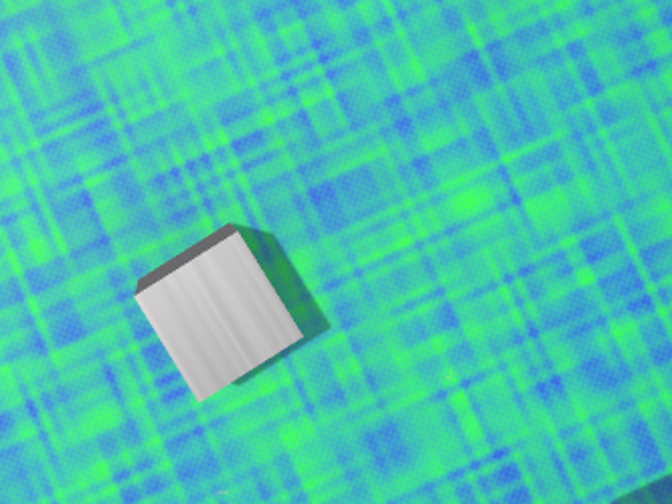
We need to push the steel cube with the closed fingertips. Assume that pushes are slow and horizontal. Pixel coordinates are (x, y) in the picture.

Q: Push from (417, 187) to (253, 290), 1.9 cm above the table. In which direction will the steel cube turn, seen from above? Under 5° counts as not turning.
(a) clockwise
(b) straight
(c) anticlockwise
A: b
